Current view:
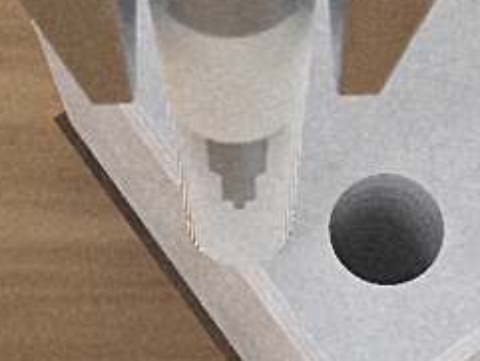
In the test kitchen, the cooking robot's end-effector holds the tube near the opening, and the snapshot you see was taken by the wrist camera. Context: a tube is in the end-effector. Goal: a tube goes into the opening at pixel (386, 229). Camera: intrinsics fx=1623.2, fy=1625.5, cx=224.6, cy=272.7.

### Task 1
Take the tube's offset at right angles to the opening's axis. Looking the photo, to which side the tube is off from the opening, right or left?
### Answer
Left
